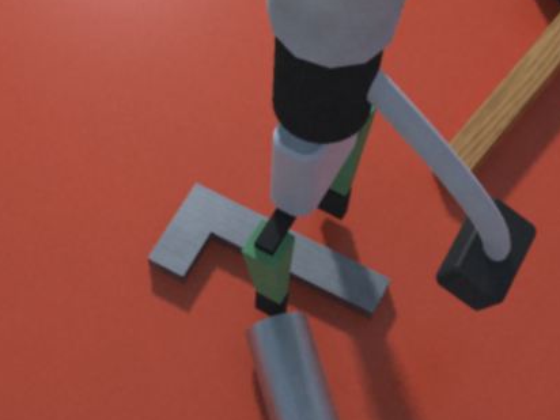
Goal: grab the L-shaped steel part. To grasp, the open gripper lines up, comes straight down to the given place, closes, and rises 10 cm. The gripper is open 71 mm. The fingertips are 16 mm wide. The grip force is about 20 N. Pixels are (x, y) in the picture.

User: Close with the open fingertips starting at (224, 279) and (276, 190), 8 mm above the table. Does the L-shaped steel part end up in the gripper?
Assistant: Yes.
